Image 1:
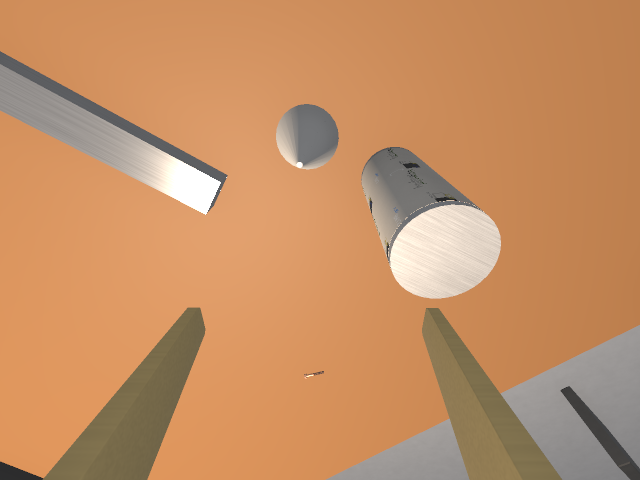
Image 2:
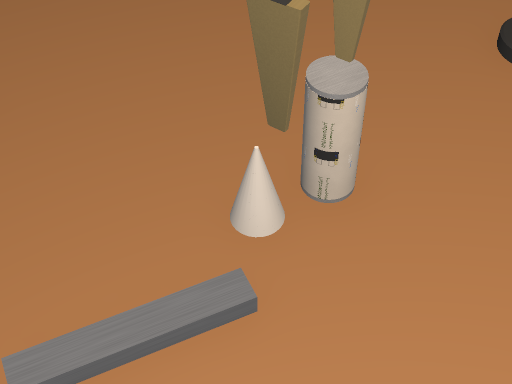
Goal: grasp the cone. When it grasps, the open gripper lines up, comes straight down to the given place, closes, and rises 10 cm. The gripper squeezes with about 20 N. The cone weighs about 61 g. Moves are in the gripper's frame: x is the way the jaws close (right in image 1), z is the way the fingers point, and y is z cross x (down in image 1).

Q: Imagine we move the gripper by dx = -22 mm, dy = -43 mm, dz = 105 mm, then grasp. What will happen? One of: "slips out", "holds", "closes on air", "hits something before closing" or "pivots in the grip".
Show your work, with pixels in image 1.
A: Open fingertips: [213, 160] and [353, 159]
Their height above the table: 60 mm
Way in: clear.
The fingers overlap it by 30 mm from their tips.
Width at the pads: 19 mm
Once gripped, the pads press on it about 15° from head-on.
Weight: about 61 g
Center of mass: [305, 143], 2 mm horizontally from the middle of where it's gripped
The pads can hold that.
Answer: holds

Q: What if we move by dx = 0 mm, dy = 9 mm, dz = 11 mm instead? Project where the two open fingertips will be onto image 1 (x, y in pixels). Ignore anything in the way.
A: [215, 317] and [413, 317]

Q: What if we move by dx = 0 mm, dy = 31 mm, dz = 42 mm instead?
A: [237, 309] and [395, 309]
